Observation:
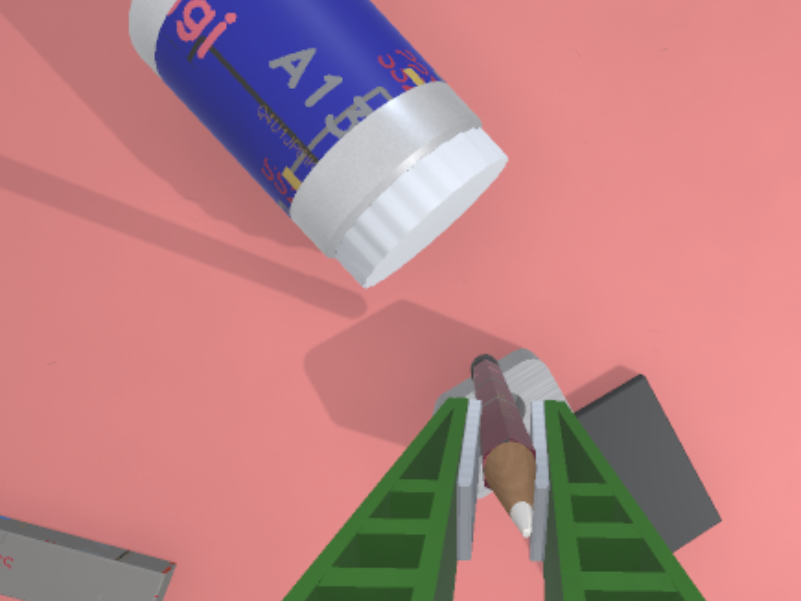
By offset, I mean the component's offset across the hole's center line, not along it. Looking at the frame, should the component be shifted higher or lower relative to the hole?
Lower

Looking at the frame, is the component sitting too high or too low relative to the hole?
Too high

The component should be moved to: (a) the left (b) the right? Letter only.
b

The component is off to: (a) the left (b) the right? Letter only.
a

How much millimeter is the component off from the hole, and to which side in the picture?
7 mm to the left
